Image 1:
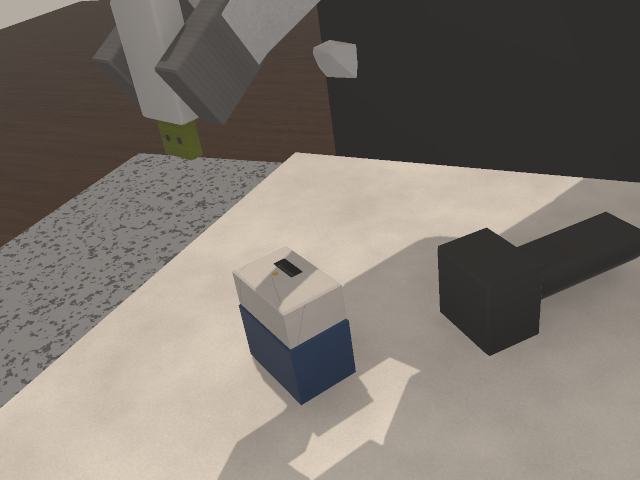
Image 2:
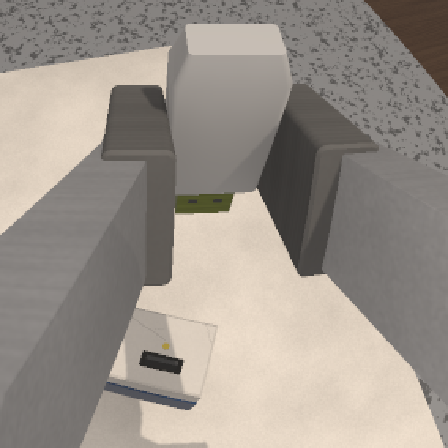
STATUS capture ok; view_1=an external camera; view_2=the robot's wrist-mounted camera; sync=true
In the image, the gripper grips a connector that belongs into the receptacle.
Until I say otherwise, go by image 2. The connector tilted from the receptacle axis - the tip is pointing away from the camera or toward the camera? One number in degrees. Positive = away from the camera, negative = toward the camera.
0
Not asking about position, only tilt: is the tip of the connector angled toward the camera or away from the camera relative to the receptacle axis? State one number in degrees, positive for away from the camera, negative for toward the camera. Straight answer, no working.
0
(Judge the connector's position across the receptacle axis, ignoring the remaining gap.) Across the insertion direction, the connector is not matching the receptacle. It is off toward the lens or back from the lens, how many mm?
Back from the lens, 26.3 mm.
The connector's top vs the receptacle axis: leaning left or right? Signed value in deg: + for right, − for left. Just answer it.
0
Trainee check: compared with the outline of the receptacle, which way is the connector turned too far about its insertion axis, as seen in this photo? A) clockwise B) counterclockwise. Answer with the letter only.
B
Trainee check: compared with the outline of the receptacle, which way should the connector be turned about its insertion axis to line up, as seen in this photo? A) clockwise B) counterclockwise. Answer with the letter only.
A
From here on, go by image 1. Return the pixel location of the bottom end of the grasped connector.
(184, 154)
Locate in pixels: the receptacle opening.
(287, 267)
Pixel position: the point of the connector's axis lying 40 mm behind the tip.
(147, 13)
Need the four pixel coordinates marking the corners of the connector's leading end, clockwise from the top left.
(165, 154), (177, 148), (203, 154), (191, 161)
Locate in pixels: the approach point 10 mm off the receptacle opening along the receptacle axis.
(283, 244)
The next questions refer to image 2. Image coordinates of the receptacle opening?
(161, 362)
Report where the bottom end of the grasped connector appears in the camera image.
(201, 204)
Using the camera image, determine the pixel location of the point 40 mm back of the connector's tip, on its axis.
(227, 81)
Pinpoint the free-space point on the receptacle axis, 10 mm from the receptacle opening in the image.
(163, 356)
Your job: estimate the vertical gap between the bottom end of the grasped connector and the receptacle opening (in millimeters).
53.4 mm
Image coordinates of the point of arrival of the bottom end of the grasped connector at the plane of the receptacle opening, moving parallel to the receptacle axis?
(182, 284)
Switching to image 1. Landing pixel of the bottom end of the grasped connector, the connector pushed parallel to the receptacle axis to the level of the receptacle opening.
(223, 299)
